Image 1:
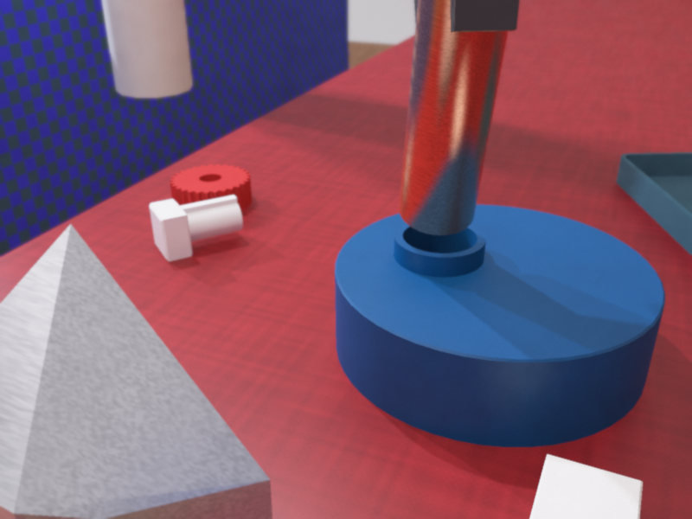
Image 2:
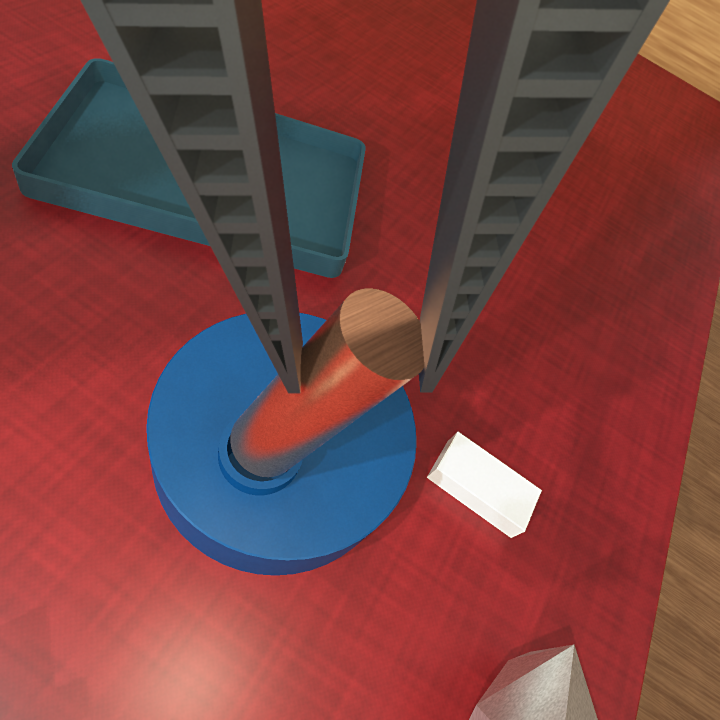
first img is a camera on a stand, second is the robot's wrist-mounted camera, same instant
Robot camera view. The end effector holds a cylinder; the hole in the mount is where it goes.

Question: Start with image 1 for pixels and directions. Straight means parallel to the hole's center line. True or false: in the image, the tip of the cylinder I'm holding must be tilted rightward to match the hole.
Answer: True
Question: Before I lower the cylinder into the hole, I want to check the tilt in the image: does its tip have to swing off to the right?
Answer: Yes
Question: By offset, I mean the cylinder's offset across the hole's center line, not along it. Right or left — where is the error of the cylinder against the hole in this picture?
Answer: Left
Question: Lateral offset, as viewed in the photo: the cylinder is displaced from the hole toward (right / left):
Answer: Left
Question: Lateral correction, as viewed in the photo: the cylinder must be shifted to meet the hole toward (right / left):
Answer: Right
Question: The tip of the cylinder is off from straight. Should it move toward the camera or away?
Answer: toward
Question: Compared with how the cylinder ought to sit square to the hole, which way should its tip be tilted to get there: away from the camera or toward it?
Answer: Toward it
